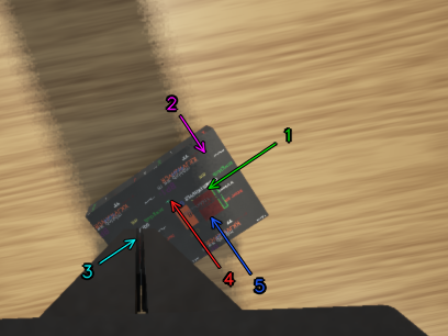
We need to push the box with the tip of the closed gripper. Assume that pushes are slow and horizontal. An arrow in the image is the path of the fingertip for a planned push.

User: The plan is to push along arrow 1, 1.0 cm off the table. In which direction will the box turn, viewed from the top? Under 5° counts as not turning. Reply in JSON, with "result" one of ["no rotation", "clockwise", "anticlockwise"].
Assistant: {"result": "no rotation"}
